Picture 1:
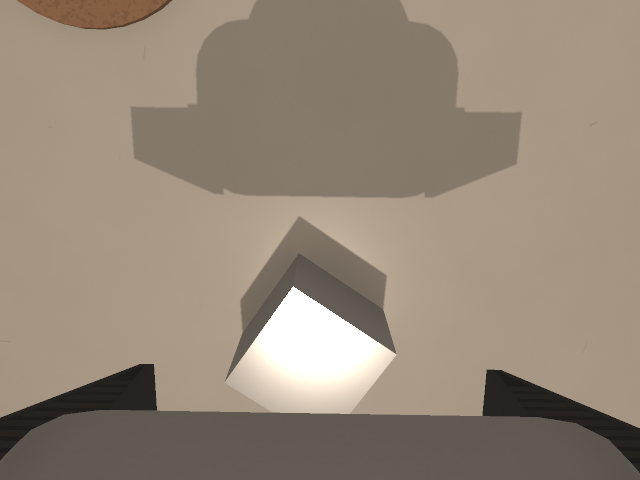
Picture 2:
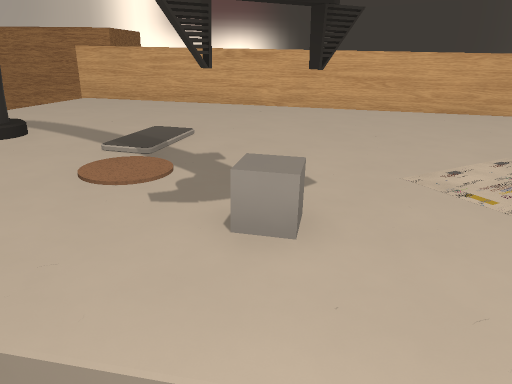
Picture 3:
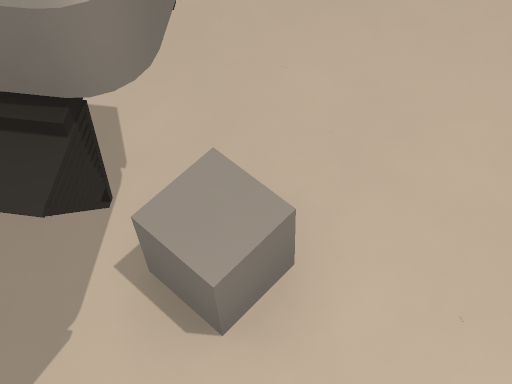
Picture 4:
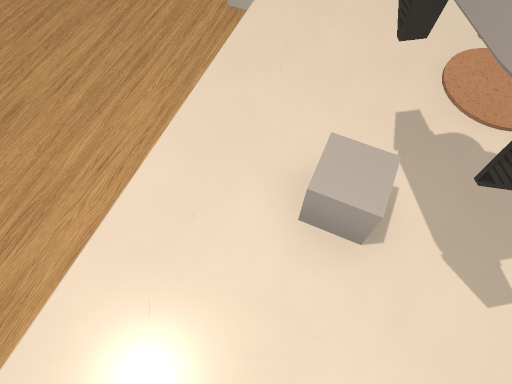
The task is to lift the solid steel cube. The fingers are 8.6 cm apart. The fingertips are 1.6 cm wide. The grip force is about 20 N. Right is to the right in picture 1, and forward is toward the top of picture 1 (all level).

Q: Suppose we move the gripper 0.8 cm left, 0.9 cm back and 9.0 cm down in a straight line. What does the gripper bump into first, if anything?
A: Nothing
